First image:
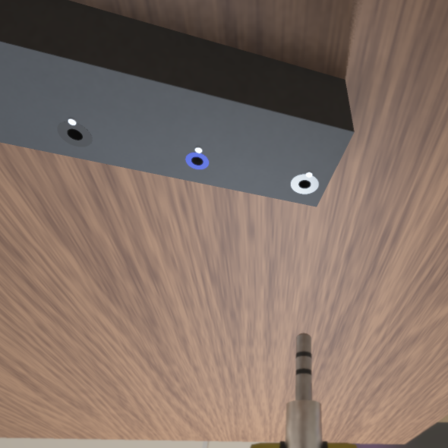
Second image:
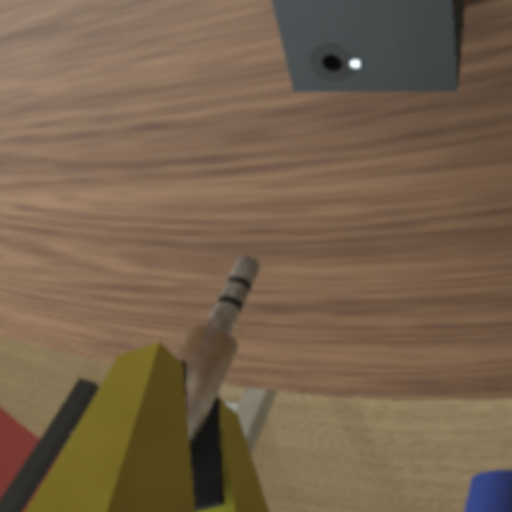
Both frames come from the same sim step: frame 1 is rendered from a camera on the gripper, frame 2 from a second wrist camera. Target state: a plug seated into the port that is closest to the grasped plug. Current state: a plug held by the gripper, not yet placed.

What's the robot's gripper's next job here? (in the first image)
It's lined up and straight, so guide it straight in.
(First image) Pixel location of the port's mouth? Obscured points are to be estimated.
[304, 184]
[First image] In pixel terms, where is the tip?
[303, 335]
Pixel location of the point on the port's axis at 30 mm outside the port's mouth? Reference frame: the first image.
[304, 261]
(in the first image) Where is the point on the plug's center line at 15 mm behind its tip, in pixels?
[303, 410]
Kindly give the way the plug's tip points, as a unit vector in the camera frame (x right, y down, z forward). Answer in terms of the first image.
[0.00, -0.69, 0.72]
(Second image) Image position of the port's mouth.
[332, 63]
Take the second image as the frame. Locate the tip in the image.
[250, 260]
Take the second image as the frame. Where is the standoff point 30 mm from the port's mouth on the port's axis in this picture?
[291, 168]
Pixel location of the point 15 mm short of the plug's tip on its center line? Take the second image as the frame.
[210, 344]
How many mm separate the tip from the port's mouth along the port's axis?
50.0 mm
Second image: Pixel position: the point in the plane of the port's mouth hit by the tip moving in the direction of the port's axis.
[331, 61]
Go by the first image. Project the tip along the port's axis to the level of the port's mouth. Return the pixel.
[303, 184]
